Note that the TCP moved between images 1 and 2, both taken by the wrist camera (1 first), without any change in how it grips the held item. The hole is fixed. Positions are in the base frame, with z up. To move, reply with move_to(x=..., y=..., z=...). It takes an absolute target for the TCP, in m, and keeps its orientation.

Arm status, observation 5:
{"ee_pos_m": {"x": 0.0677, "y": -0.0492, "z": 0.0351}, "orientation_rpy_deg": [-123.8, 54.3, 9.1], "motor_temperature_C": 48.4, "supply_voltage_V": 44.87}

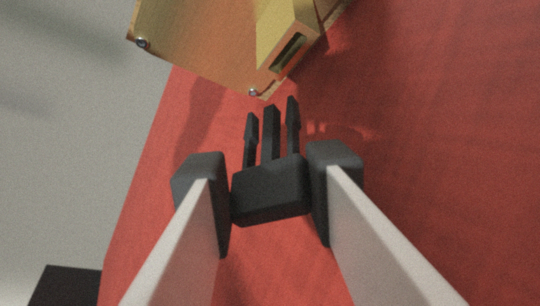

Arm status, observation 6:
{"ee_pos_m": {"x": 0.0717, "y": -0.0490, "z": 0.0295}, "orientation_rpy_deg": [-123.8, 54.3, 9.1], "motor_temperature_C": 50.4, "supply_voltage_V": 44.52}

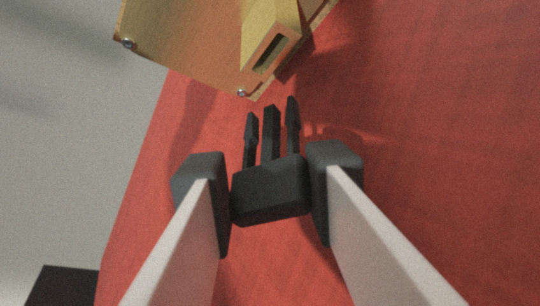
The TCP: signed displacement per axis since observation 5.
{"x": 0.0040, "y": 0.0002, "z": -0.0056}
